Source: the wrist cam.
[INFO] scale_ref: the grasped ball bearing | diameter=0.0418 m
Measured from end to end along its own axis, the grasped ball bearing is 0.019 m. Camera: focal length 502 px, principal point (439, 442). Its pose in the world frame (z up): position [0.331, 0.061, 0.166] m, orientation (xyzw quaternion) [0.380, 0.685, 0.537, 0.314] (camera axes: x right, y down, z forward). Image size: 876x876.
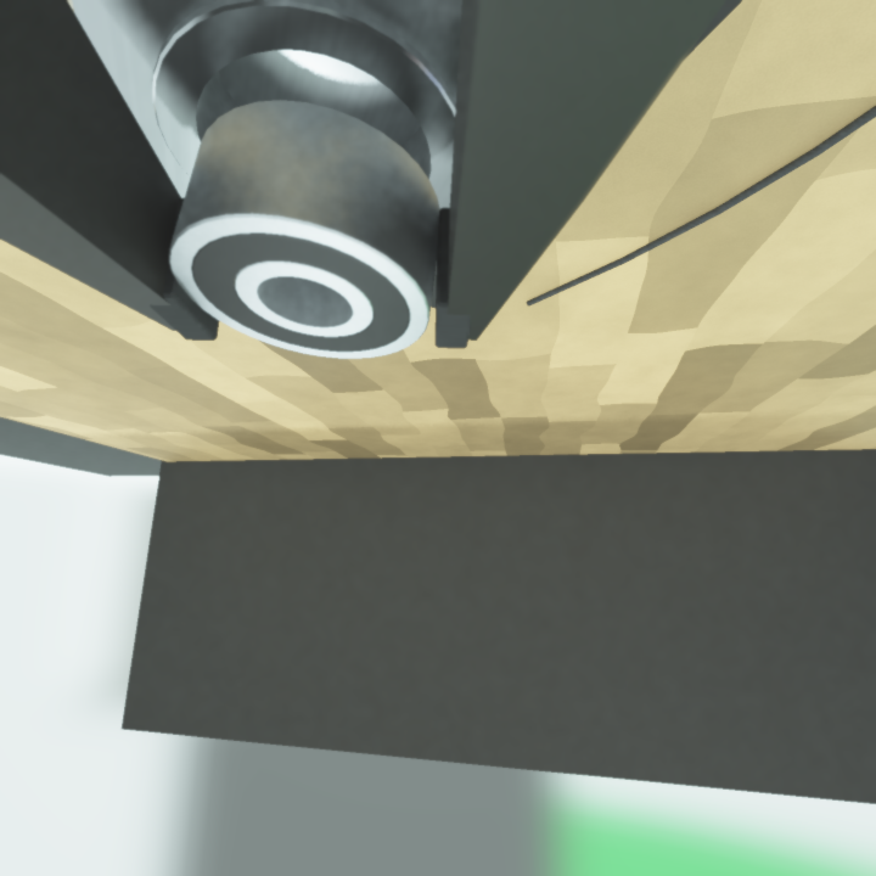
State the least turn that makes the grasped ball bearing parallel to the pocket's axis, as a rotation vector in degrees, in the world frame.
[-5, 0, 0]

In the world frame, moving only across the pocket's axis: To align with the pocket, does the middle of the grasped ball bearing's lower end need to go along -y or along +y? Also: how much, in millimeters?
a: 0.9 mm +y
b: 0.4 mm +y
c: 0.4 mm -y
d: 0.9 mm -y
d

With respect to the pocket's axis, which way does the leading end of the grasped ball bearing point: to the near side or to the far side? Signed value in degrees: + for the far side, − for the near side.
1

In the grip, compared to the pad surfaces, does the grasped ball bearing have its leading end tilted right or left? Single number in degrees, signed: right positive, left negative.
5

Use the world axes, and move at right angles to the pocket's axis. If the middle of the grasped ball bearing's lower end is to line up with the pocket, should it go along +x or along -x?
+x

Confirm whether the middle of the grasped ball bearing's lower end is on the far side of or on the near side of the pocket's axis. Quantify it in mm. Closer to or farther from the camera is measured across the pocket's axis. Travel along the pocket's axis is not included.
near side, 2.9 mm

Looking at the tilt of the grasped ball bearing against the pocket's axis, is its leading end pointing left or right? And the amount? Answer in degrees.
right, 5°

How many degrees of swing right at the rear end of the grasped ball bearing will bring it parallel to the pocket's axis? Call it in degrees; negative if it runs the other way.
5

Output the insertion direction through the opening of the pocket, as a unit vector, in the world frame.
[0.00, 0.00, -1.00]

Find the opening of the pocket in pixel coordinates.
(319, 160)

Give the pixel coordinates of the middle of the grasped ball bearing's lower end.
(324, 209)

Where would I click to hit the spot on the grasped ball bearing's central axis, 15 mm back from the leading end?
(310, 282)

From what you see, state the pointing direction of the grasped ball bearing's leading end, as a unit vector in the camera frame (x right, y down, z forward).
[0.10, -0.96, 0.27]

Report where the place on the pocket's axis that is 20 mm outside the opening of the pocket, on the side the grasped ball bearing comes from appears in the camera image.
(310, 255)

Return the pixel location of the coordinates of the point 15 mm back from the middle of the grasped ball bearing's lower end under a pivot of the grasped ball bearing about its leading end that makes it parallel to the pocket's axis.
(318, 284)

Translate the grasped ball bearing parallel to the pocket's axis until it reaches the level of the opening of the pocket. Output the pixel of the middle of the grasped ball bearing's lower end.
(329, 151)
